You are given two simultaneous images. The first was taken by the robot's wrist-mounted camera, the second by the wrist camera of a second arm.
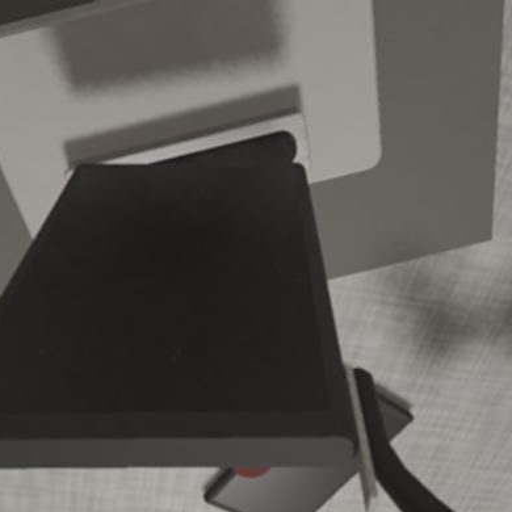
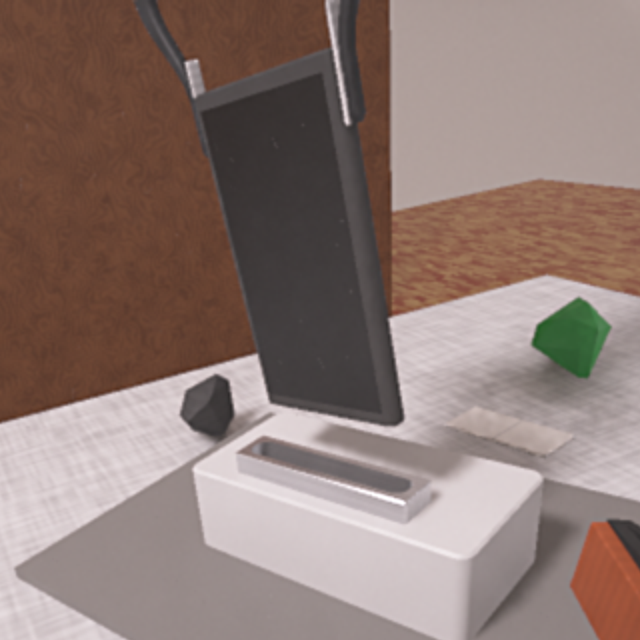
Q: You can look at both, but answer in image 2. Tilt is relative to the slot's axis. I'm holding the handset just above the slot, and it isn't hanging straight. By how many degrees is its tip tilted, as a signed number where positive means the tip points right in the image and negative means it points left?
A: 8°

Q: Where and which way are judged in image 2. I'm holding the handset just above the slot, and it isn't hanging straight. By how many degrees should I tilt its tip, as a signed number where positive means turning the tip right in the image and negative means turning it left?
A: -8°

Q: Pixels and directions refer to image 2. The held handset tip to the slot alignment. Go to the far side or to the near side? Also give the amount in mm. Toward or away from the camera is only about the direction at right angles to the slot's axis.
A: near side, 4 mm

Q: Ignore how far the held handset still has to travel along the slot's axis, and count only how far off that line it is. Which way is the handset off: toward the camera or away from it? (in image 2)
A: Away from the camera, 4 mm.

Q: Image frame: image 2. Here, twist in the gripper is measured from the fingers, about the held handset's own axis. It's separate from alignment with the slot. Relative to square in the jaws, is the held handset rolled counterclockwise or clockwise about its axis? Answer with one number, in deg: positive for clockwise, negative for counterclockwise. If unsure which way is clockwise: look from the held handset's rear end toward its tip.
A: -1

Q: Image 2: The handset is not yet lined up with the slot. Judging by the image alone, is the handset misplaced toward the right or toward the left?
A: Toward the right

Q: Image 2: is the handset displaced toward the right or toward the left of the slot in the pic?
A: toward the right

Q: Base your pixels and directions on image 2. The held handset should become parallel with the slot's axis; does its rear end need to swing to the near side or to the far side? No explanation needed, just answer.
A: near side

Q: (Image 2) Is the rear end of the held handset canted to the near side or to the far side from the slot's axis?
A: far side

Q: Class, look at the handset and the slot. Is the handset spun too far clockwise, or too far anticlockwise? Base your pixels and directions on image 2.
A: clockwise
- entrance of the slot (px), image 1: [190, 171]
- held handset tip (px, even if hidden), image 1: [190, 175]
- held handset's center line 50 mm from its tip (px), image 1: [174, 258]
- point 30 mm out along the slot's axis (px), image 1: [196, 203]
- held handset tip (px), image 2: [331, 411]
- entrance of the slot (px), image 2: [326, 465]
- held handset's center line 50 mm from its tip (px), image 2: [303, 276]
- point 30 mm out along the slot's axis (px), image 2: [322, 392]
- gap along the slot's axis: 20 mm
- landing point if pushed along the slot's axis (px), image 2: [334, 460]
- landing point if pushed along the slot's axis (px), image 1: [187, 156]

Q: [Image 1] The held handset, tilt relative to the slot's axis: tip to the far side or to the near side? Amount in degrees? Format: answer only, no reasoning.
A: near side, 3°
